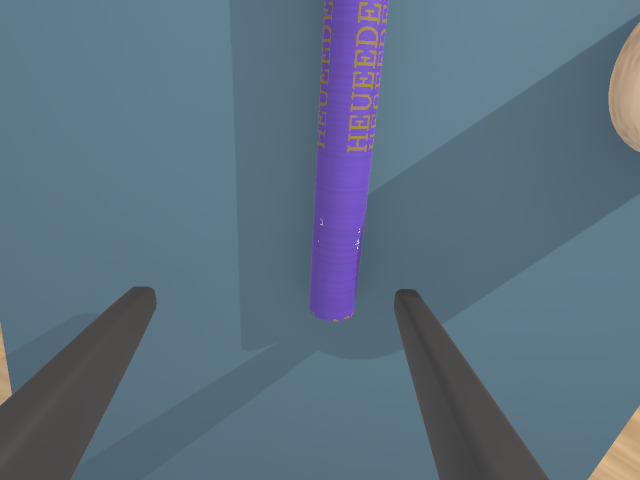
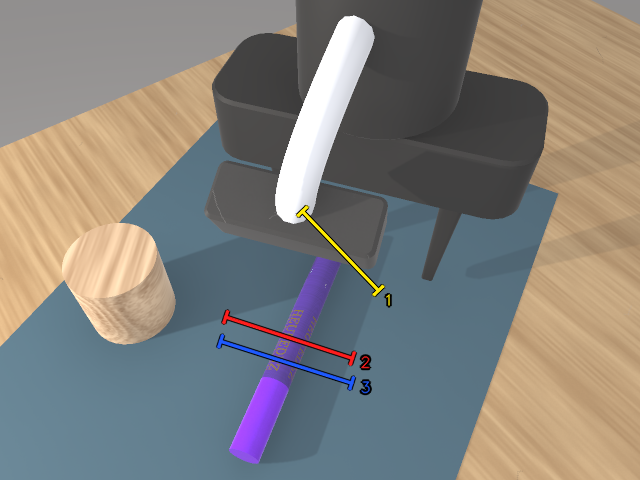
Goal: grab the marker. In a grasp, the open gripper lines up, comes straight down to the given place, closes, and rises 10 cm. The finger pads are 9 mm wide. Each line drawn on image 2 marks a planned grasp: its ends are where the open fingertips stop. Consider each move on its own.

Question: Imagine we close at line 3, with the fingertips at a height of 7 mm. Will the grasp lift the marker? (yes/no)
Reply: yes

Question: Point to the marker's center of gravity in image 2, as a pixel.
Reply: (294, 338)

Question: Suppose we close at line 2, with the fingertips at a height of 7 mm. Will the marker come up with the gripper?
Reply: Yes
